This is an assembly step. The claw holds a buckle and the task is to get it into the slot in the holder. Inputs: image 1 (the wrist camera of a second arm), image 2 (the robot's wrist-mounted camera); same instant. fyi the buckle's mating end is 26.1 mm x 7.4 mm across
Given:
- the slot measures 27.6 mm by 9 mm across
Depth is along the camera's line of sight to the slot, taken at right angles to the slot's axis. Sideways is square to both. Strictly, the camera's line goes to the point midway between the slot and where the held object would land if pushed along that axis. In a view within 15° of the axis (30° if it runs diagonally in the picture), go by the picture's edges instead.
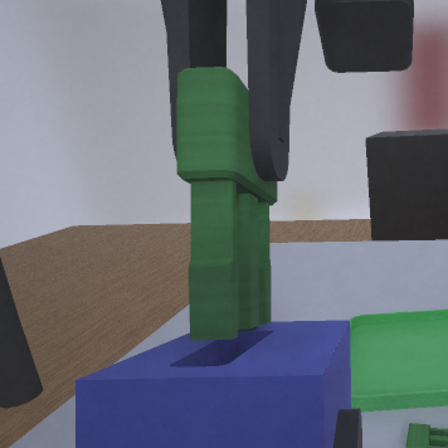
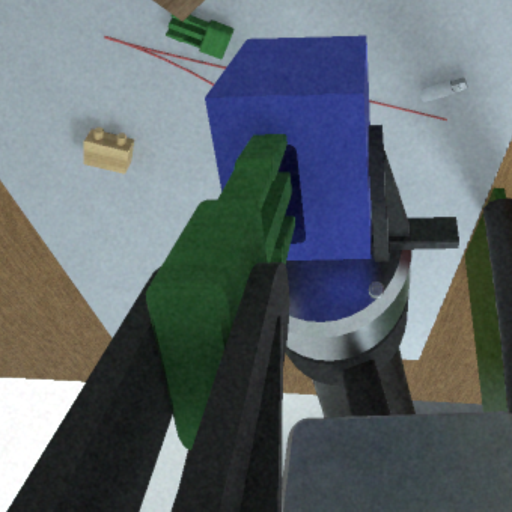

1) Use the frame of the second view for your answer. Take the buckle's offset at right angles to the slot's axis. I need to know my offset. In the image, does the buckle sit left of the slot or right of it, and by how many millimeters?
Left of it, 2.5 mm

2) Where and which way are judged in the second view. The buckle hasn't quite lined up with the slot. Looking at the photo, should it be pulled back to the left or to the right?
It should be pulled back to the right.

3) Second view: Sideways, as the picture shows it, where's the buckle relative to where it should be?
Too far left

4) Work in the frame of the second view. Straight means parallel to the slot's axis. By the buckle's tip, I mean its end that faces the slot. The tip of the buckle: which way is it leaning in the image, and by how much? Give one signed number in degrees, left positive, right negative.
-2°

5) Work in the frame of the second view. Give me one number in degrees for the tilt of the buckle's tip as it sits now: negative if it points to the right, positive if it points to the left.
-2°

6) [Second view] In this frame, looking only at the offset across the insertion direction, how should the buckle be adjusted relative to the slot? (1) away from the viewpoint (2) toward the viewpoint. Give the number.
1

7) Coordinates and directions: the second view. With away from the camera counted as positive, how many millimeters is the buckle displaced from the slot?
-4.9 mm

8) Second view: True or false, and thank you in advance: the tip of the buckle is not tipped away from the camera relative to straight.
False

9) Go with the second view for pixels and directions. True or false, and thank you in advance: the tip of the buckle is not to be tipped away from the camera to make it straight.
True

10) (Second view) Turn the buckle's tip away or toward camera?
toward
